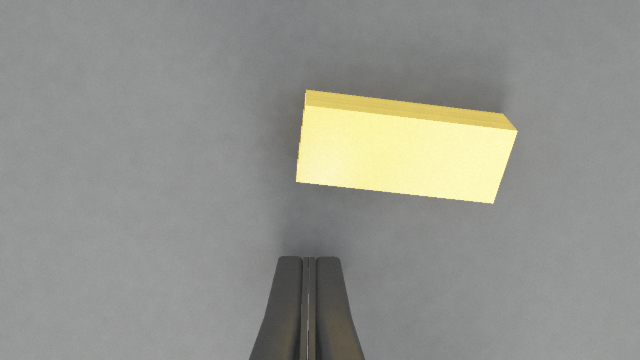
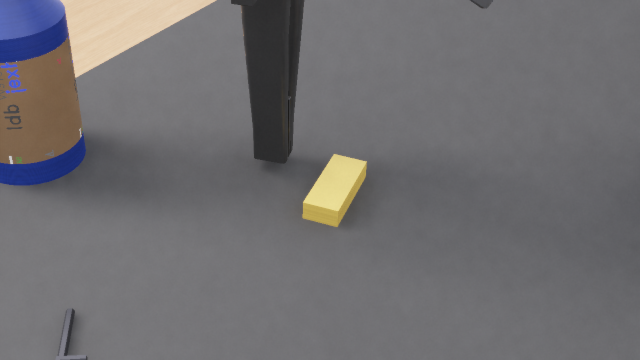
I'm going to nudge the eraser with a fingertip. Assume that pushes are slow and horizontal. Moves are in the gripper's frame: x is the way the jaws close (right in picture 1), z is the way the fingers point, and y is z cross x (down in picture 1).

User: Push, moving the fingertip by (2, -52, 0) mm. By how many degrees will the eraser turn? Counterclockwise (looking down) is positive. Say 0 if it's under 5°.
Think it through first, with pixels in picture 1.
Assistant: The push goes from (308, 283) to (319, 118).
In picture 1, it goes mostly up.
The center of mass is at (400, 147).
The push's line passes left of the center of mass.
Pushing up, left of the center of mass, turns it clockwise.
Answer: -44

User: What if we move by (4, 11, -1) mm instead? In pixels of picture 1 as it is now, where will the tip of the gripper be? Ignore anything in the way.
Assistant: (322, 314)

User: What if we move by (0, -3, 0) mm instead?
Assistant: (308, 275)
